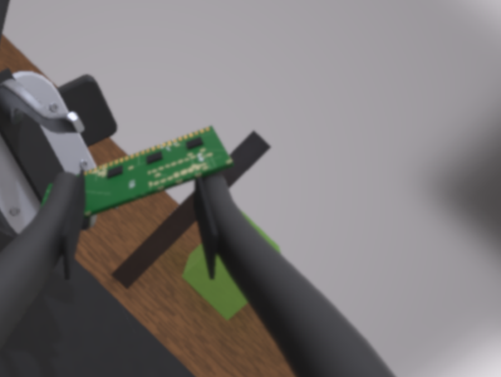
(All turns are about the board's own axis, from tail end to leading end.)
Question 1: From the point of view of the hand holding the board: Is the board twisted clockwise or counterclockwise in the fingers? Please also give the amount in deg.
counterclockwise, 21°

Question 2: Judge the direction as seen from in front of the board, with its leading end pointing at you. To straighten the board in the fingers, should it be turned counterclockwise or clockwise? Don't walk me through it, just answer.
counterclockwise

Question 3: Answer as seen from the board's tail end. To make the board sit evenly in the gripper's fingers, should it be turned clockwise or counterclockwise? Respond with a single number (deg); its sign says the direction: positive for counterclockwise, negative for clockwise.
-21
